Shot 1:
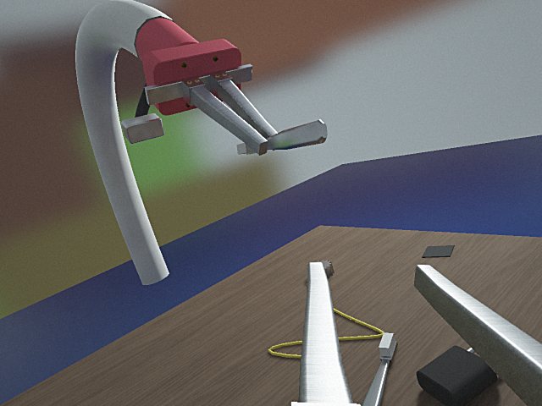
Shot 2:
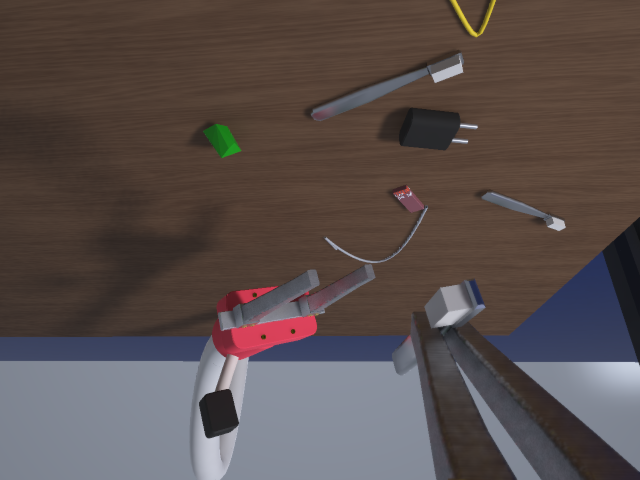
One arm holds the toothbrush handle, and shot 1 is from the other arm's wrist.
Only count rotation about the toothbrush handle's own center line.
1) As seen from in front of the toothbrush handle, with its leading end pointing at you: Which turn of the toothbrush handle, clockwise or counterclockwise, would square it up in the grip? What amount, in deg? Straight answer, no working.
12° counterclockwise
